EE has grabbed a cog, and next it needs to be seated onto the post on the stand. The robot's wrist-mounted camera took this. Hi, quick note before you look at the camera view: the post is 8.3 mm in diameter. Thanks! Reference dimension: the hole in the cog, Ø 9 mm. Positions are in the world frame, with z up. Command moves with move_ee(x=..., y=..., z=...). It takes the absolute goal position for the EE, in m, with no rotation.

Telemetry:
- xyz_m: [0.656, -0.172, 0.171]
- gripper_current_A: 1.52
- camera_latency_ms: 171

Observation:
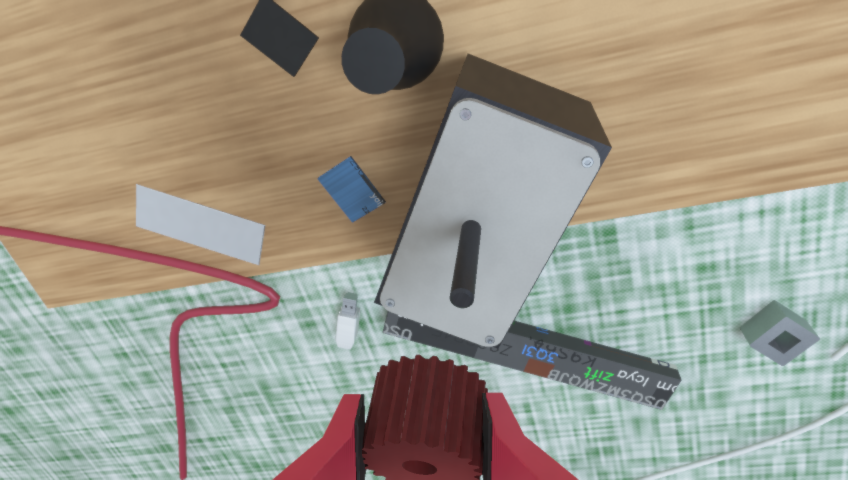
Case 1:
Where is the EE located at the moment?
[0.656, -0.172, 0.171]
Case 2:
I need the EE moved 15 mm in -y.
move_ee(x=0.656, y=-0.187, z=0.171)
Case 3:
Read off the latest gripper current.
1.52 A
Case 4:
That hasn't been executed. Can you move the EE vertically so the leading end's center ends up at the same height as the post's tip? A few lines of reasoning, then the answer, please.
Now at [0.656, -0.172, 0.171]
Move by [0.000, 0.000, -0.037]
x: 0.656 + 0.000 = 0.656
y: -0.172 + 0.000 = -0.172
z: 0.171 - 0.037 = 0.134
Answer: move_ee(x=0.656, y=-0.172, z=0.134)
